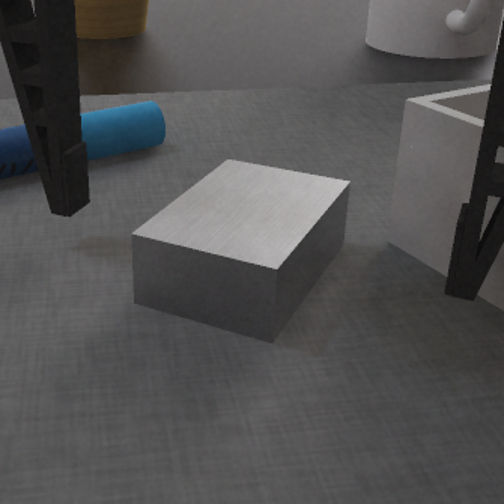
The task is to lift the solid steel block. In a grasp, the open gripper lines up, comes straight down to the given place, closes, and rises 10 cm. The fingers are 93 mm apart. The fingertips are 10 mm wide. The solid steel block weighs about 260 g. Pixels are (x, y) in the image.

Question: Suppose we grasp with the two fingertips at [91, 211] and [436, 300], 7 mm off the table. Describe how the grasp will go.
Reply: It's held firmly, and lifts cleanly.
